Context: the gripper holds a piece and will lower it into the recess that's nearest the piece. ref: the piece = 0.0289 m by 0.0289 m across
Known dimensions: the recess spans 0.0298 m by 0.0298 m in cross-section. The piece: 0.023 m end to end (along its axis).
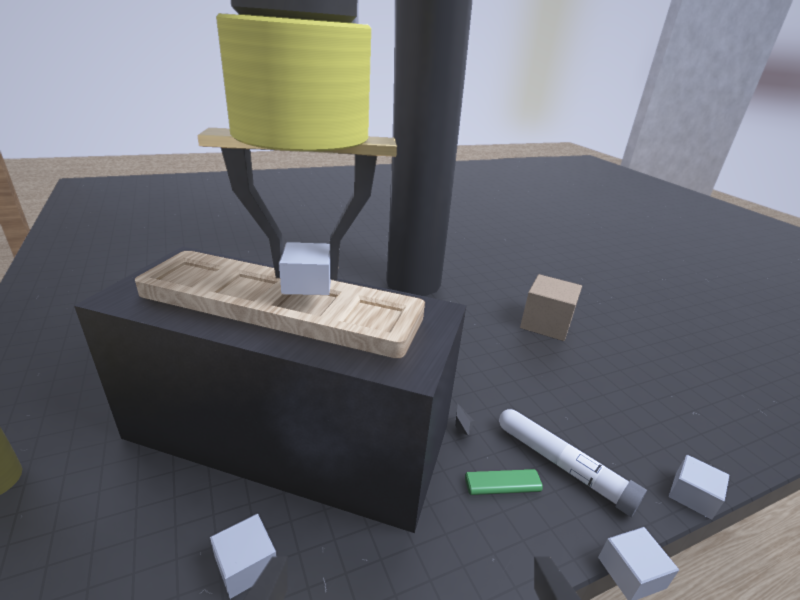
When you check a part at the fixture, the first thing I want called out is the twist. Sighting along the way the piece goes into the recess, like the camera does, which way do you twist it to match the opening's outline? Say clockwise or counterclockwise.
clockwise
